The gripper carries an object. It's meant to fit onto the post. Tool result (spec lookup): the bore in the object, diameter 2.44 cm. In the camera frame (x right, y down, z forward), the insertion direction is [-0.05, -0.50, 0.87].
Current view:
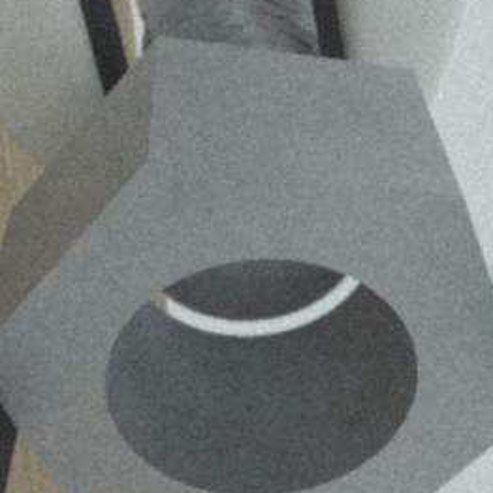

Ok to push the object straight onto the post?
Yes. It's lined up and straight, so slide it straight on.
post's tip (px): [250, 230]
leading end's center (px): [250, 235]
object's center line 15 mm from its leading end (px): [258, 340]
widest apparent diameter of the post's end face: 229 px
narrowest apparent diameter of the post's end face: 188 px
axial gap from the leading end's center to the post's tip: 0.7 mm
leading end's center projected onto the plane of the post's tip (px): [249, 231]
